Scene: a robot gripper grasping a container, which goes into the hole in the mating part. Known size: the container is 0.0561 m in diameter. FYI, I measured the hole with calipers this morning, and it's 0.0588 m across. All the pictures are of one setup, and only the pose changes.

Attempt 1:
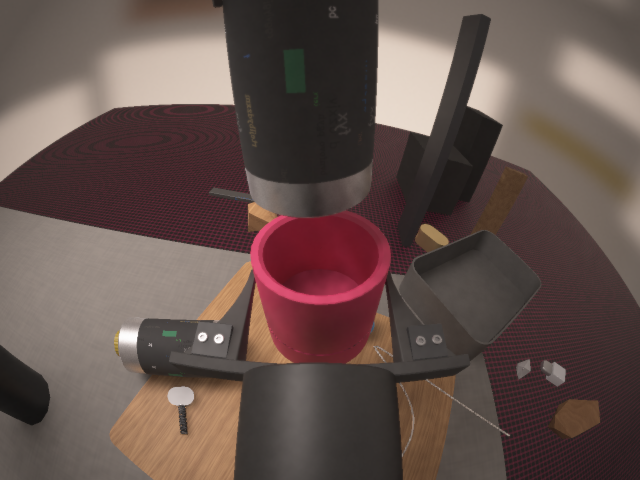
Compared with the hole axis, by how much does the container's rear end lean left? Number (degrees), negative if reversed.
2
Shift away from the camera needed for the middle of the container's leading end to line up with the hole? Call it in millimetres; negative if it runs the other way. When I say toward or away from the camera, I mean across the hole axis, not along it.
-11

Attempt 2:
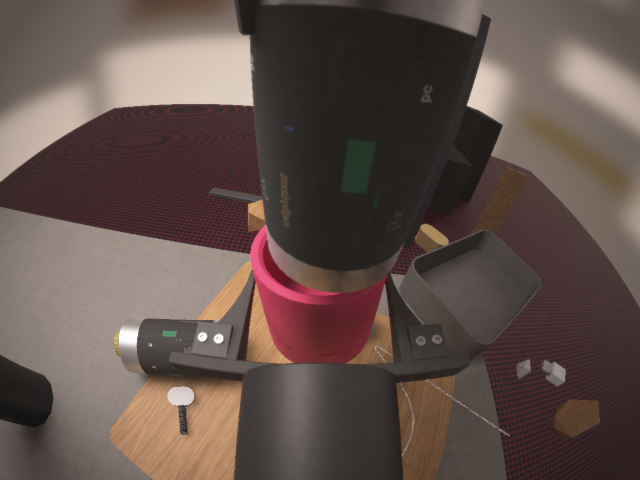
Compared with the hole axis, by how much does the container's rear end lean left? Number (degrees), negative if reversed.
-3
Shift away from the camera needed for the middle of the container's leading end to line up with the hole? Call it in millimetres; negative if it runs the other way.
11

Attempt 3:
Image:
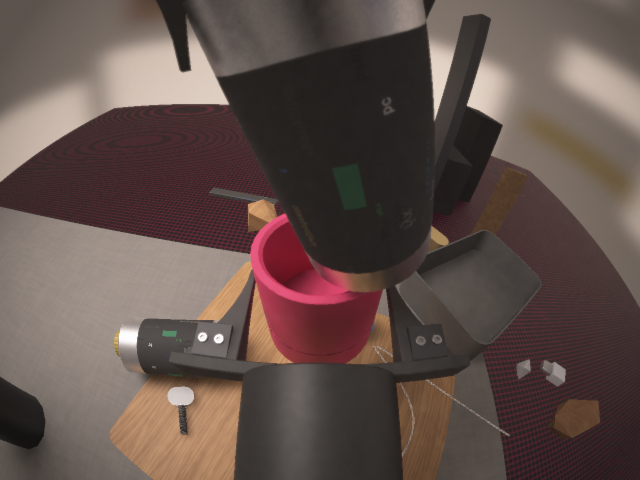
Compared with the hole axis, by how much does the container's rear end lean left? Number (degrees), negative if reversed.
14
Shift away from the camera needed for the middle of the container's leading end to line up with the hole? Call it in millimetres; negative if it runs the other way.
5

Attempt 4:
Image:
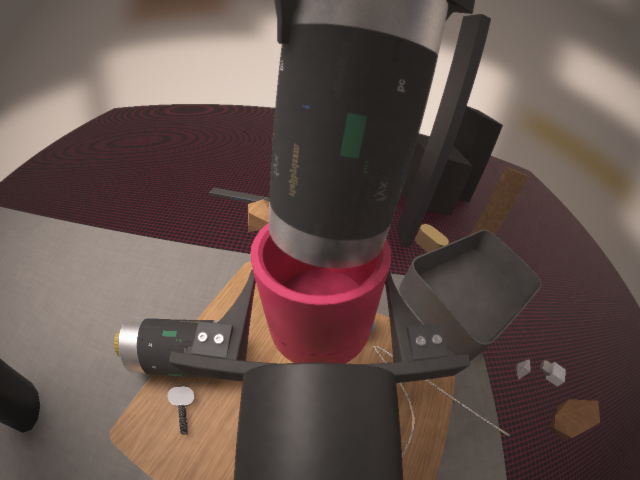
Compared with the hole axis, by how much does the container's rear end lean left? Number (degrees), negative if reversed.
-7
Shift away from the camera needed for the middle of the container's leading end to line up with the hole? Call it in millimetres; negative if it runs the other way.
-2

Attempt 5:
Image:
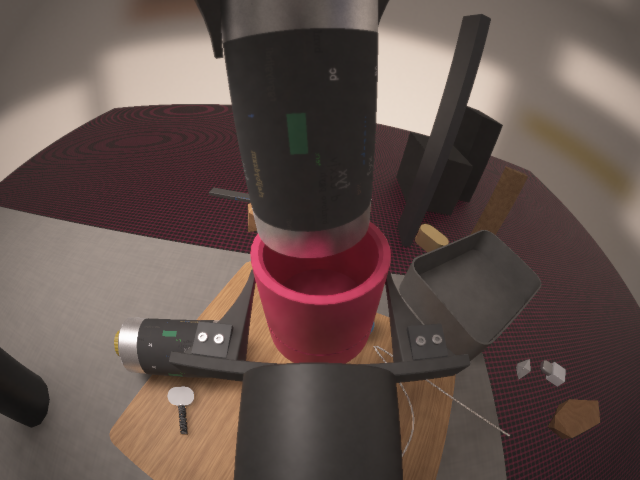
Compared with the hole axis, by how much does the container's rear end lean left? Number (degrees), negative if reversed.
3
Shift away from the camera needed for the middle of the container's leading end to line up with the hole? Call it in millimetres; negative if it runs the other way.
-9

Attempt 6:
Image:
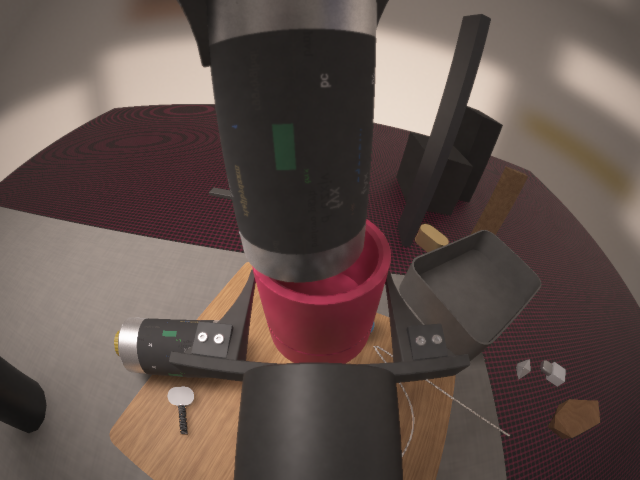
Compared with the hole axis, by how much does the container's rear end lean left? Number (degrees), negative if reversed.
1
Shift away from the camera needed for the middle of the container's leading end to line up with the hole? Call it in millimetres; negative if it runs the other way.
4

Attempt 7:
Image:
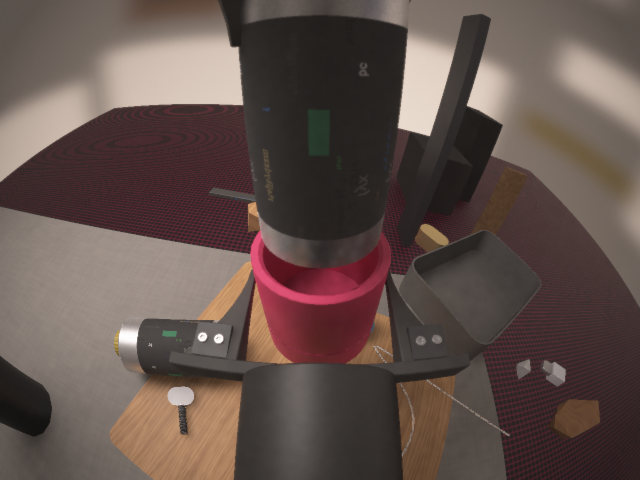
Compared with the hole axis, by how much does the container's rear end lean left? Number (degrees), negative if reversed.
0
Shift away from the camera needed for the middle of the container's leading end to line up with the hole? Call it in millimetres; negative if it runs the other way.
0

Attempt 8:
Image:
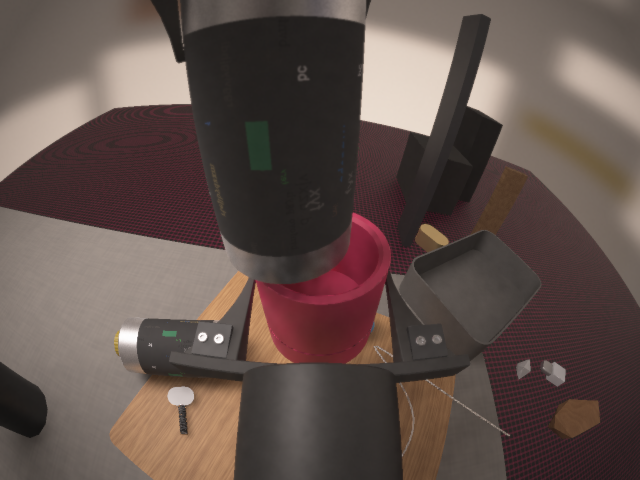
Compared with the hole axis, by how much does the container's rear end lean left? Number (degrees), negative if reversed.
0
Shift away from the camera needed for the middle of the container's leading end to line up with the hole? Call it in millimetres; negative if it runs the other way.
6
